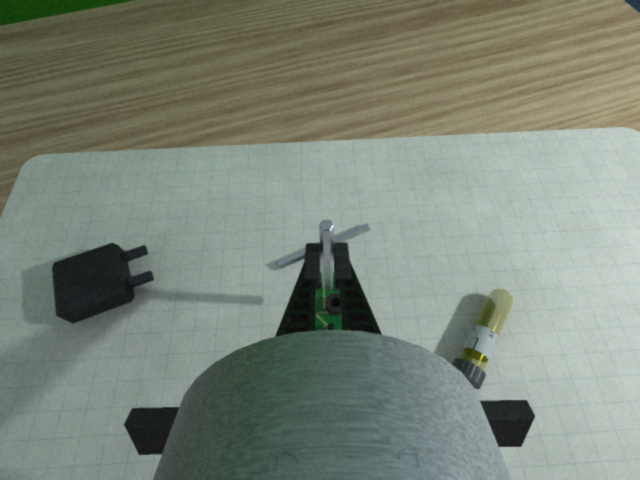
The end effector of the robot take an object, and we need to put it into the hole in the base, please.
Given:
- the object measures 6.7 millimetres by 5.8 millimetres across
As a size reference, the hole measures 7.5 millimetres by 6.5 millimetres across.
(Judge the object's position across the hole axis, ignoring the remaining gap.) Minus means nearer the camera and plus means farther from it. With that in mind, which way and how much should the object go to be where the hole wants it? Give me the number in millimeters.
-3.3 mm
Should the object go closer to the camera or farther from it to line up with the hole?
Closer
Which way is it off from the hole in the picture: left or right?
Left
